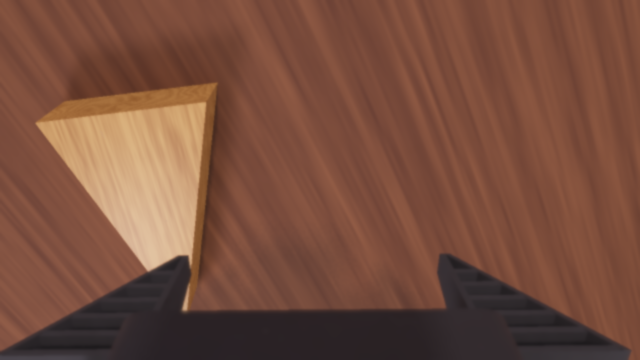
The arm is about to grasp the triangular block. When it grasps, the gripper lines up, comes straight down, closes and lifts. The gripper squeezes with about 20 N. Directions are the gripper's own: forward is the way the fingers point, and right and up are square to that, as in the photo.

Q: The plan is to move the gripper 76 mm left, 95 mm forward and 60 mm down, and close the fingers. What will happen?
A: It's held firmly, and lifts cleanly.

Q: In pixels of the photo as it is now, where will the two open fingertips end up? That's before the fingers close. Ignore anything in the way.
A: (92, 248) and (233, 247)
